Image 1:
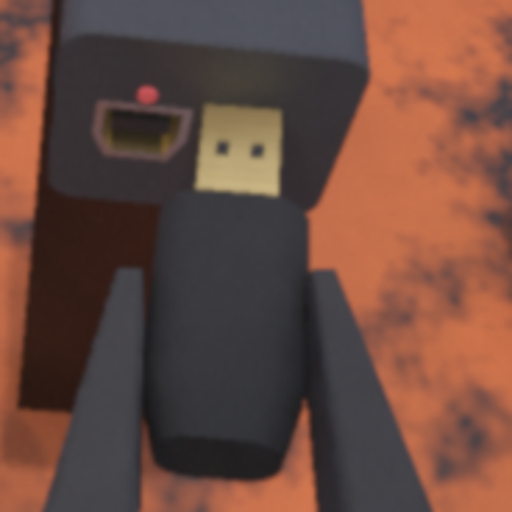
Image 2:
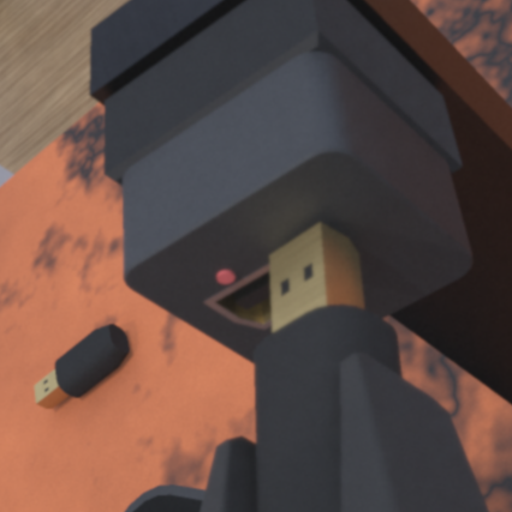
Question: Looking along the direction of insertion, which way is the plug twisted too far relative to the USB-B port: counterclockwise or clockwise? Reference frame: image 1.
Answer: counterclockwise

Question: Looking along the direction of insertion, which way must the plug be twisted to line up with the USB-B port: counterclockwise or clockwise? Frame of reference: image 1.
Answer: clockwise

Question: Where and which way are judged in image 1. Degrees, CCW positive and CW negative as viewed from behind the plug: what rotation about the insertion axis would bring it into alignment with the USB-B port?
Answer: -8°

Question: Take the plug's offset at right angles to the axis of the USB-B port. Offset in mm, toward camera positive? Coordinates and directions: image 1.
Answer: 1.7 mm

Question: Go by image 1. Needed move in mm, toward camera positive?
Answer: -1.7 mm

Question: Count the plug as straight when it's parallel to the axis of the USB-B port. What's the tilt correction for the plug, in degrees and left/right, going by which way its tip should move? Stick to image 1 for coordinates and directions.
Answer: 4° left

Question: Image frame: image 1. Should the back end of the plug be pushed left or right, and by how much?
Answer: Right, 4°

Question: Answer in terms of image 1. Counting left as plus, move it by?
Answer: 10.9 mm
